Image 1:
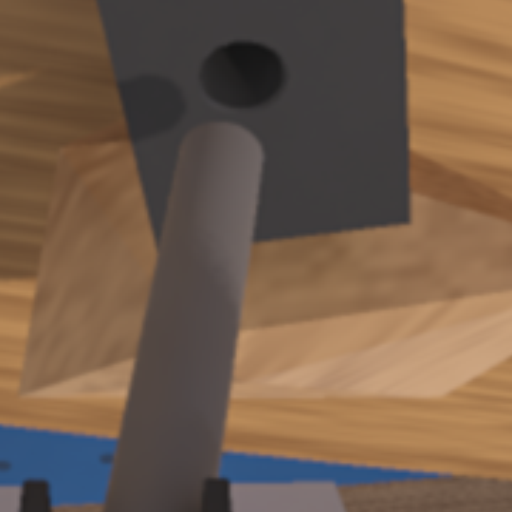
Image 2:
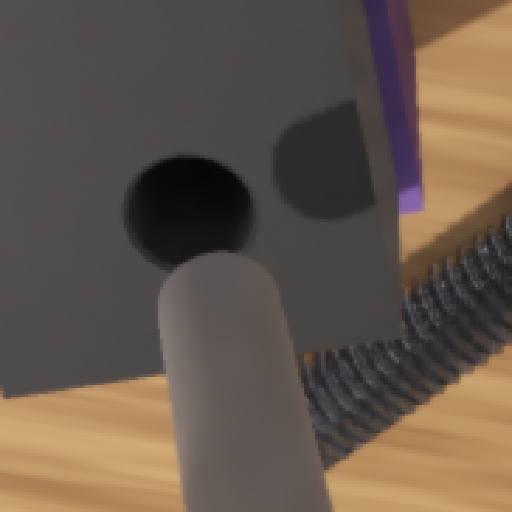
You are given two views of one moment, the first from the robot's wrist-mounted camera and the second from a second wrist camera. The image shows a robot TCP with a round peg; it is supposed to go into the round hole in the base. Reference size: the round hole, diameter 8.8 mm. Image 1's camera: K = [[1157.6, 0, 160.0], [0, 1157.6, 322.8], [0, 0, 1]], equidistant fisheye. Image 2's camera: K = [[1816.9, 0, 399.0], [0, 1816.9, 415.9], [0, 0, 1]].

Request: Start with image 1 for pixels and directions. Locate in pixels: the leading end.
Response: (221, 154)

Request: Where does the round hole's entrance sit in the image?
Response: (242, 77)

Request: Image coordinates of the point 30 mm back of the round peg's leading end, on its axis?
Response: (177, 401)

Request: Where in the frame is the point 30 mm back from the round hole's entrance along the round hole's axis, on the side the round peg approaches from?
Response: (265, 288)

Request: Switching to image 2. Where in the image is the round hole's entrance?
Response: (191, 216)

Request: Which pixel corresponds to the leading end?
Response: (219, 306)

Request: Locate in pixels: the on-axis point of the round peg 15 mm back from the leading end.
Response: (243, 434)

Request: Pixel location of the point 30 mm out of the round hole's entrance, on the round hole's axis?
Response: (146, 456)

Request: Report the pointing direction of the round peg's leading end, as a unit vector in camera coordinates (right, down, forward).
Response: [-0.18, -0.54, 0.82]

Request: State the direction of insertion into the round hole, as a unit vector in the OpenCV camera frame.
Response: [-0.01, -0.54, 0.84]

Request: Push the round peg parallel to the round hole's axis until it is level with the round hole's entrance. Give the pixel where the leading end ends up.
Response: (231, 218)

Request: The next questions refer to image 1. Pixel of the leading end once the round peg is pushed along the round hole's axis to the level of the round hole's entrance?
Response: (215, 76)

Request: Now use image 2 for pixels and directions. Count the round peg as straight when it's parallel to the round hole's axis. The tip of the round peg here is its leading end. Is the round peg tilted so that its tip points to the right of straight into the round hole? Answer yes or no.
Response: no

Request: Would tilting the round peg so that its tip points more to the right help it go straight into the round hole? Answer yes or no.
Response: yes

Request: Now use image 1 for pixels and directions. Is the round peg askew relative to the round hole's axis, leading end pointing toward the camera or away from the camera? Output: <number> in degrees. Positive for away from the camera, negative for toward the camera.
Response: +1
